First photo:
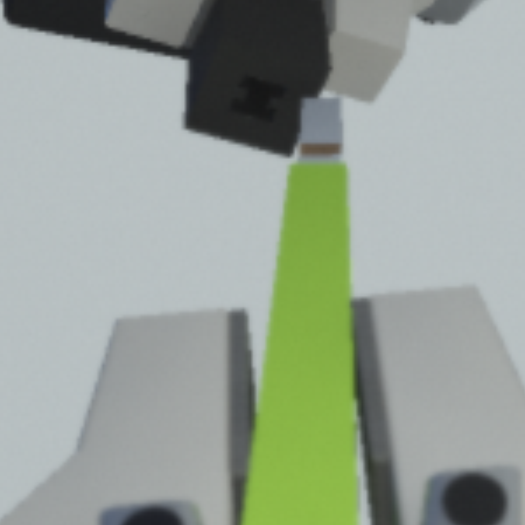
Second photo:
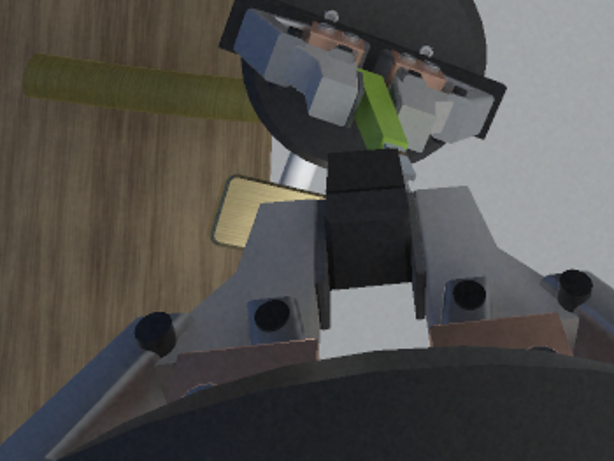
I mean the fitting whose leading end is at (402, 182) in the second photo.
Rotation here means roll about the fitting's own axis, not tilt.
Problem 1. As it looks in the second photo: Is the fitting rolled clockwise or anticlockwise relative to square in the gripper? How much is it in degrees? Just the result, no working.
0 deg
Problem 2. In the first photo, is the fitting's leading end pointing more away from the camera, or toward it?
away
